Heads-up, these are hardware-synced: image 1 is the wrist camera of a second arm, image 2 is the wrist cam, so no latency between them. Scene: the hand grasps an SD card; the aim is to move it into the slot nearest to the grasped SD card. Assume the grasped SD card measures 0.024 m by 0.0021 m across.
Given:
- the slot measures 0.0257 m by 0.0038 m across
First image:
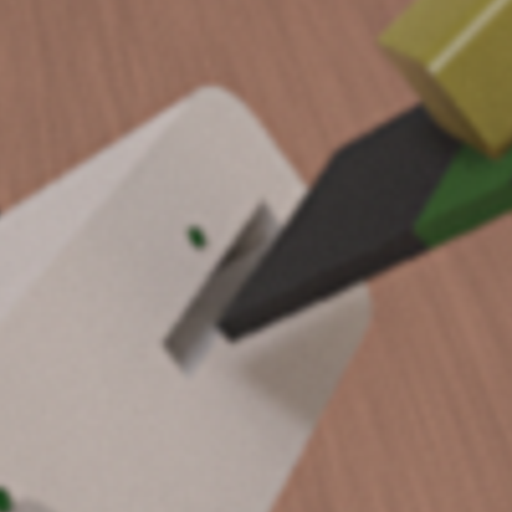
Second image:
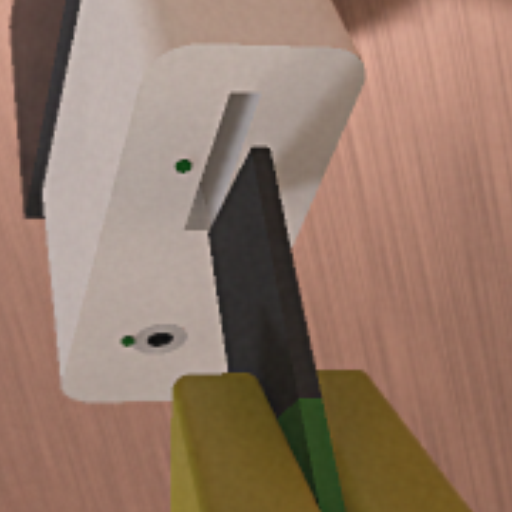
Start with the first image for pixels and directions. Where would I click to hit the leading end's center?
x=284, y=242
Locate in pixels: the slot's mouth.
x=228, y=283
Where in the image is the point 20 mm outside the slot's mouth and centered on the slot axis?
x=422, y=176
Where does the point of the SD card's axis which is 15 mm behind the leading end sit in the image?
x=412, y=176
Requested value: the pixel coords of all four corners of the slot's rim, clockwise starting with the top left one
x=262, y=197, x=287, y=232, x=189, y=381, x=160, y=343
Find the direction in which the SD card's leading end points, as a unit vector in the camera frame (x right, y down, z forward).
[-0.46, 0.33, 0.82]
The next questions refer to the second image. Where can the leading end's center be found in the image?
x=236, y=192
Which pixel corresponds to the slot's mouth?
x=220, y=165
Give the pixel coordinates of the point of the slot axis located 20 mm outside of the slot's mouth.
x=271, y=337
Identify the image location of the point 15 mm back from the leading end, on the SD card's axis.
x=262, y=342
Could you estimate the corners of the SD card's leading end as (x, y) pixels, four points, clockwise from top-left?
x=250, y=146, x=270, y=146, x=224, y=231, x=207, y=231
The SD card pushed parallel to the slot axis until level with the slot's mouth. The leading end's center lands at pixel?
x=224, y=152
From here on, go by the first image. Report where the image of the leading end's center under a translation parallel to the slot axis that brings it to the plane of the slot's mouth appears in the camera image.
x=236, y=269
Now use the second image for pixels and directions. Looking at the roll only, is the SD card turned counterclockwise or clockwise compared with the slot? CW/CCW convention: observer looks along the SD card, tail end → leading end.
Counterclockwise
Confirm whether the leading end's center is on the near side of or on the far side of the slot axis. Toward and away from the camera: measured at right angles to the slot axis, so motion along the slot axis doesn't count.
Near side
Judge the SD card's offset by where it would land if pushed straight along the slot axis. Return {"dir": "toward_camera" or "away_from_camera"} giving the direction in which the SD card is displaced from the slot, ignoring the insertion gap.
{"dir": "toward_camera"}
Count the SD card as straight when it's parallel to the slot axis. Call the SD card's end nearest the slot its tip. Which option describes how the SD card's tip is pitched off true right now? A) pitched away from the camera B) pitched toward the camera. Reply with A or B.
B
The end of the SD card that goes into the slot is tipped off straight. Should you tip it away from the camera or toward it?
away
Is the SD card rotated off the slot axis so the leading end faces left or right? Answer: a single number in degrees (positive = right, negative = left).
7
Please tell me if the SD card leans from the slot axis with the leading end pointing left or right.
Right
